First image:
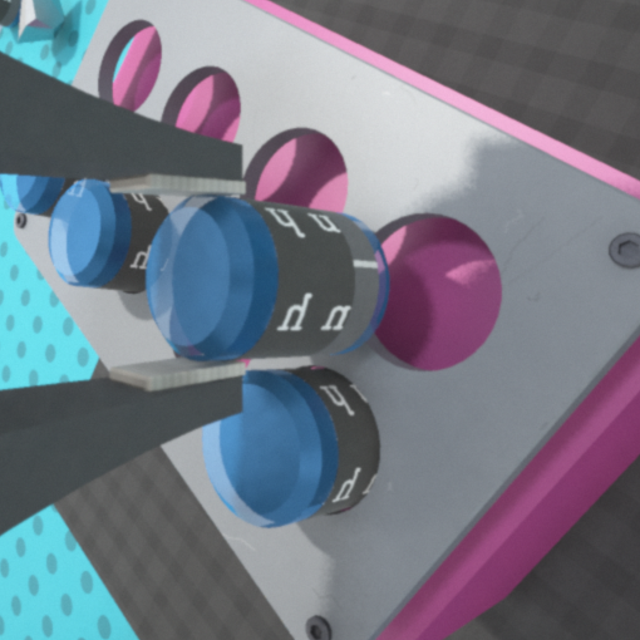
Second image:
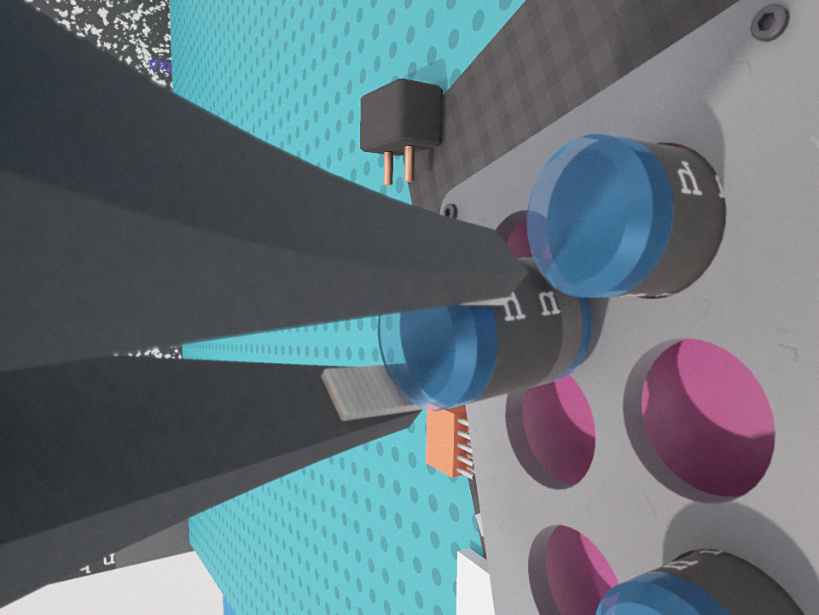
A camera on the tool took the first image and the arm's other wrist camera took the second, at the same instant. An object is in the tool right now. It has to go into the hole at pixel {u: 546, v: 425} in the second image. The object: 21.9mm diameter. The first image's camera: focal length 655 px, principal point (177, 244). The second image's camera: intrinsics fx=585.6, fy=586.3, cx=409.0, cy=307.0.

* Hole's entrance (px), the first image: (289, 192)
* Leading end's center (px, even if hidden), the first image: (337, 283)
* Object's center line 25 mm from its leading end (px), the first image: (213, 277)
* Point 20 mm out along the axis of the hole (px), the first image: (211, 169)
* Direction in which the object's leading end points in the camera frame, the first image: [0.80, 0.07, 0.59]
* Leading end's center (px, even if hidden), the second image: (544, 319)
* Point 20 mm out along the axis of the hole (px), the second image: (457, 441)
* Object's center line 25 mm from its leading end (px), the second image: (438, 334)
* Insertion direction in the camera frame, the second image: [0.86, -0.03, 0.52]
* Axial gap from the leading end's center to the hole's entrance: 2 mm
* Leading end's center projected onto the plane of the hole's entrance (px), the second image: (553, 318)
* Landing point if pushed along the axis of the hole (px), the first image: (345, 284)
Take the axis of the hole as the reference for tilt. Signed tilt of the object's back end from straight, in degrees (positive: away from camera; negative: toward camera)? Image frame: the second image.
-7°
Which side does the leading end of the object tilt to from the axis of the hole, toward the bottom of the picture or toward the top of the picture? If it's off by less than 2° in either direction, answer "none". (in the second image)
Up
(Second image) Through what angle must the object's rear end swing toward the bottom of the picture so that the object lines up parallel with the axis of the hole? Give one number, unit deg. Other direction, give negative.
-4
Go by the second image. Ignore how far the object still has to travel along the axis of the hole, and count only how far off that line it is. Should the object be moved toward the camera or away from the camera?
away from the camera
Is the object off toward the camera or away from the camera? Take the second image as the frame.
toward the camera
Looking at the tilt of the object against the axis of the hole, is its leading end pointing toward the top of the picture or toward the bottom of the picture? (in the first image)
Up
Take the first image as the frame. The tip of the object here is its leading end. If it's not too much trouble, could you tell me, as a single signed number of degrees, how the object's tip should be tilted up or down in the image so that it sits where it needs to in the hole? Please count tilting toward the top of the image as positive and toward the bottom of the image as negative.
-4°
